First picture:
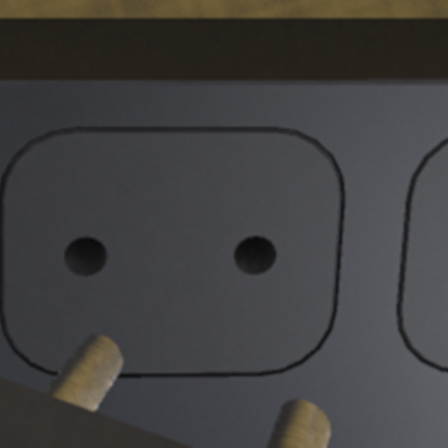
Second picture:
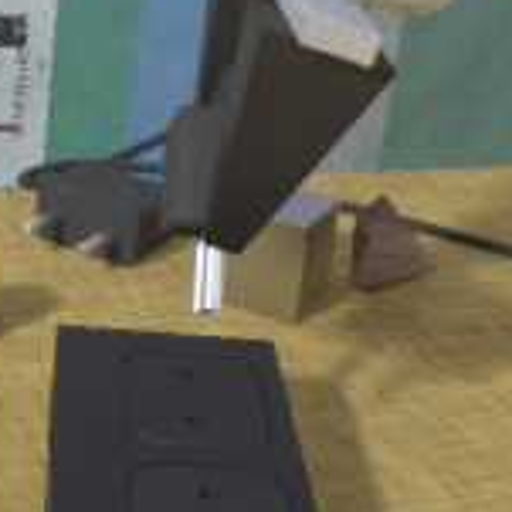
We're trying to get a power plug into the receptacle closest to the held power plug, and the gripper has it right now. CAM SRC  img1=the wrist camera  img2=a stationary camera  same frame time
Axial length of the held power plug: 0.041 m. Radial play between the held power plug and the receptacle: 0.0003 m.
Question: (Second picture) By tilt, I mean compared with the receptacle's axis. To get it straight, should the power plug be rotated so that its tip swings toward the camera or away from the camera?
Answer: Away from the camera
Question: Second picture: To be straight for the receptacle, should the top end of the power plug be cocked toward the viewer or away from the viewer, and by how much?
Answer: Toward the viewer, 27°
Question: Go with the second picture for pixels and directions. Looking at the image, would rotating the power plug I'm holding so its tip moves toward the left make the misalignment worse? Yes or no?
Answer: No
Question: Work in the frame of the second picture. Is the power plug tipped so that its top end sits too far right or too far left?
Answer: left
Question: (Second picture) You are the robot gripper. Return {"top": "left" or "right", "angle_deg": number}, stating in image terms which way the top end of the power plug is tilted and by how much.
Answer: {"top": "left", "angle_deg": 4}
